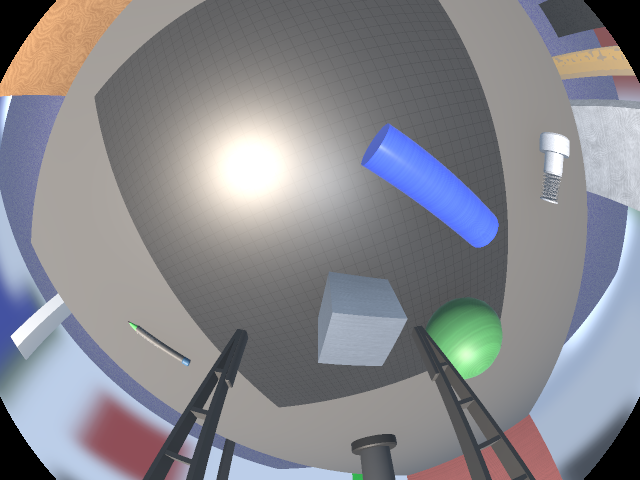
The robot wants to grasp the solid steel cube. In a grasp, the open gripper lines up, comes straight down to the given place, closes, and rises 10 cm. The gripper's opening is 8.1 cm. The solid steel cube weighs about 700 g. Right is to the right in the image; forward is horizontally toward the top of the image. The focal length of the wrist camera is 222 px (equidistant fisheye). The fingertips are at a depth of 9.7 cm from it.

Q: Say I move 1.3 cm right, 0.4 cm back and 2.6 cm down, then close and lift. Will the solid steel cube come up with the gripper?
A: No
